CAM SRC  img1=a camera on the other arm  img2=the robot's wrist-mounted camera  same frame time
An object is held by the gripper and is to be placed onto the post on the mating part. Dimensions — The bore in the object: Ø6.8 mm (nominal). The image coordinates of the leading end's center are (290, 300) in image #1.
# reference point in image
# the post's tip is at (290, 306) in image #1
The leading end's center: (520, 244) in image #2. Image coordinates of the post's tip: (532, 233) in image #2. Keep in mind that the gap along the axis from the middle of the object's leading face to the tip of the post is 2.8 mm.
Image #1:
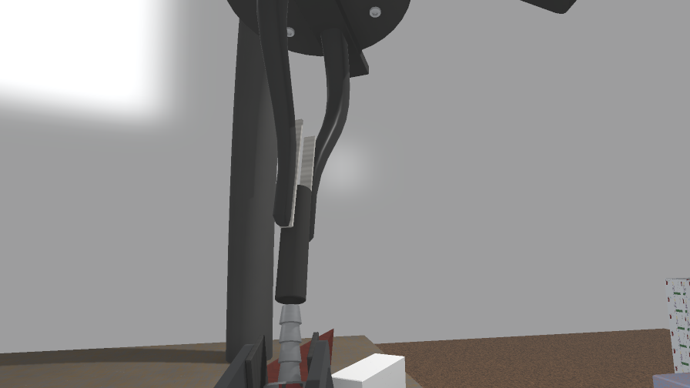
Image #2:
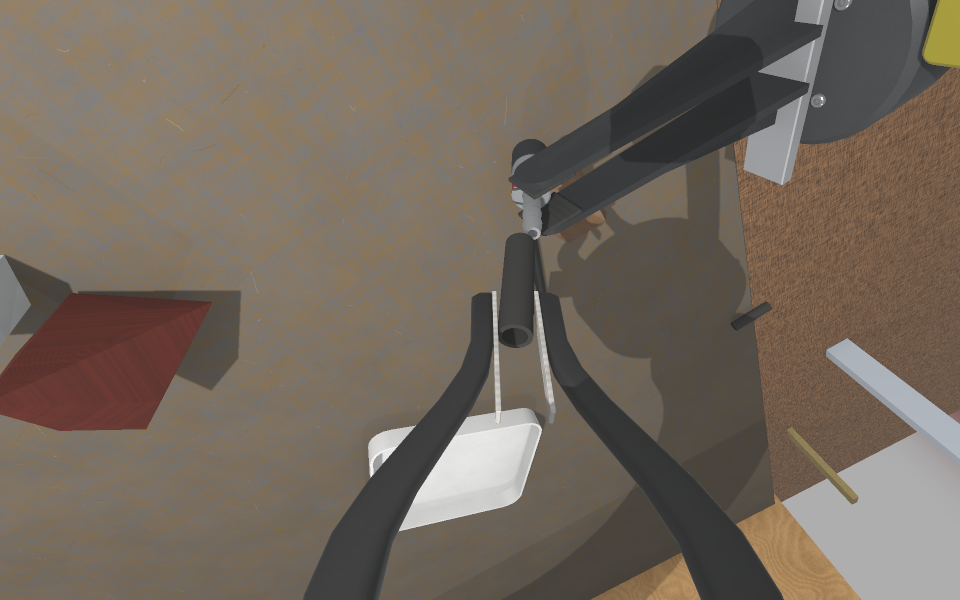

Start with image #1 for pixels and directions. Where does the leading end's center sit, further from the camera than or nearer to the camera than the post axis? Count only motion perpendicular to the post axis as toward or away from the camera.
further
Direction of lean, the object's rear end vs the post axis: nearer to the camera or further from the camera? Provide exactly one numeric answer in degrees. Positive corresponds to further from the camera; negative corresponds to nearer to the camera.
1
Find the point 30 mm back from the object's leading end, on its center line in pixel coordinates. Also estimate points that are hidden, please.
(296, 211)
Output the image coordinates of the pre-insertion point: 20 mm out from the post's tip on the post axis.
(291, 241)
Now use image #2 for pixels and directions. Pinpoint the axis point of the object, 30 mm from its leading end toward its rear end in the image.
(516, 314)
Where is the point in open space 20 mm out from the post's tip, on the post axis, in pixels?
(534, 278)
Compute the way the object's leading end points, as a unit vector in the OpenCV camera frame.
[0.10, -0.71, 0.69]
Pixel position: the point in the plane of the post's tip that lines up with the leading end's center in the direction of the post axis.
(520, 238)
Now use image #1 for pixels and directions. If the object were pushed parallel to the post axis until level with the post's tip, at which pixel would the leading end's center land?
(290, 310)
